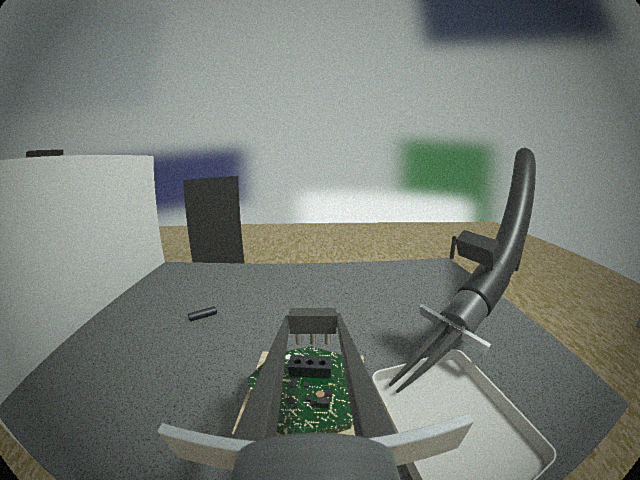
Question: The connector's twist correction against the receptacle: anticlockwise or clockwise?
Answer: The twist correction is clockwise.
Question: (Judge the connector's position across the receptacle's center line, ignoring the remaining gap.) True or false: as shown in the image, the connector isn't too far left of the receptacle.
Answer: True
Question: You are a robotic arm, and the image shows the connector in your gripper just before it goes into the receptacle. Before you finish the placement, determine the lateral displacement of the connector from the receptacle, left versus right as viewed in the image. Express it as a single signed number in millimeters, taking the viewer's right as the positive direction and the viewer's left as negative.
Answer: +3.4 mm
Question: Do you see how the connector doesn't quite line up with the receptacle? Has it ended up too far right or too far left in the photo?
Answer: It's ended up too far right.
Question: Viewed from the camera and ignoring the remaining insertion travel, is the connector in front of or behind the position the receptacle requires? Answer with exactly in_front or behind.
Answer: in_front
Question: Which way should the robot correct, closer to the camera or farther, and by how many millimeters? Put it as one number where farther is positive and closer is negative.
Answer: +14.3 mm
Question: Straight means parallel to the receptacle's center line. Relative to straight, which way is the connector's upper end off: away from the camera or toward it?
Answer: Its upper end is off away from the camera.
